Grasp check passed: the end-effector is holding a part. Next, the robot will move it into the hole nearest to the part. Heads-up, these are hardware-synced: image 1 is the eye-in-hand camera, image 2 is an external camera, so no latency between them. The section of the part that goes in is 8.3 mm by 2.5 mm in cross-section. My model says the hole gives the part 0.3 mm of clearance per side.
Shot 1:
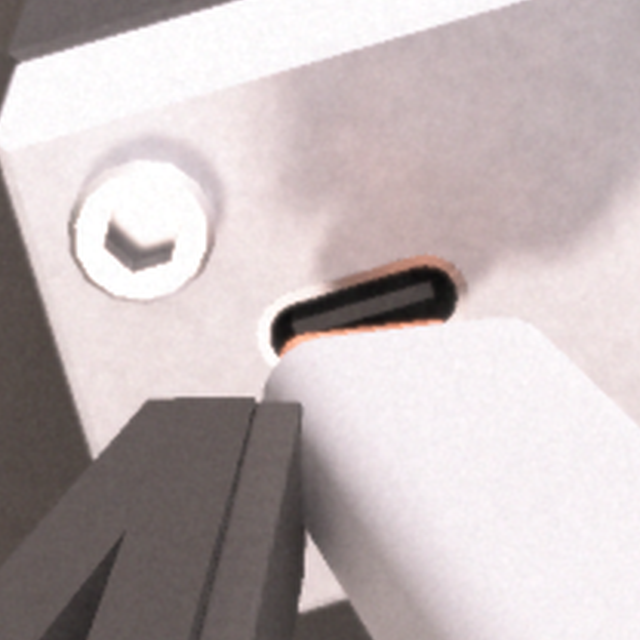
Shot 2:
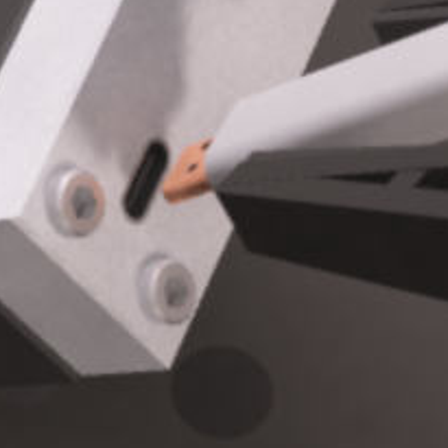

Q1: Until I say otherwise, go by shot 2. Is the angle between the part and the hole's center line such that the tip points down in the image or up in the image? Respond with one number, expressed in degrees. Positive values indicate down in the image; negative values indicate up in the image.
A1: 10

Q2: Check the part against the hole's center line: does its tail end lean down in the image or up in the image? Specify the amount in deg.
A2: 10 degrees up

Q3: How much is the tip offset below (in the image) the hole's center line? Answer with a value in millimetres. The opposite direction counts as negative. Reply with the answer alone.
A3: 0.0

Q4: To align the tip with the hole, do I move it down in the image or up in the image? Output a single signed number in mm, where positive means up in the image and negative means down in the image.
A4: 0.0

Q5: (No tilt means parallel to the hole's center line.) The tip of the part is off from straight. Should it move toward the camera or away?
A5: away

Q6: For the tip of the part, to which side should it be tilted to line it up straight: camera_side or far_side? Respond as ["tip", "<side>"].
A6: ["tip", "far_side"]

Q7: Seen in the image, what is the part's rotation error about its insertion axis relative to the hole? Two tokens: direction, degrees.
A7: clockwise 15

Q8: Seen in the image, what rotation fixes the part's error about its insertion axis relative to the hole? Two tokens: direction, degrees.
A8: anticlockwise 15

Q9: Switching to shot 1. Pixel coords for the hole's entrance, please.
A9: [363, 315]

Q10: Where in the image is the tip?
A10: [368, 353]

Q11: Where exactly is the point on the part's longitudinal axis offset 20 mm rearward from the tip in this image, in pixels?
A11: [496, 511]

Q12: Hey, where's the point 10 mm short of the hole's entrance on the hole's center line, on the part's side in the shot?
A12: [370, 401]

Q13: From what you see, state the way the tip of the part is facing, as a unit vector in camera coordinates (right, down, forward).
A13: [-0.31, -0.05, 0.95]

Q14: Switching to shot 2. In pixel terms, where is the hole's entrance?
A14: [146, 180]

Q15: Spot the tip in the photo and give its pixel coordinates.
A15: [178, 176]

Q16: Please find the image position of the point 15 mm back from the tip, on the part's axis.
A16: [304, 131]

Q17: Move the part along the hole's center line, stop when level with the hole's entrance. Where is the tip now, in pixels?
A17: [147, 180]

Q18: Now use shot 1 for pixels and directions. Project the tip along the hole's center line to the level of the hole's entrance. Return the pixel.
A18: [365, 317]

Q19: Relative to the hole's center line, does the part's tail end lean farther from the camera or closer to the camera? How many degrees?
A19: 3 degrees closer
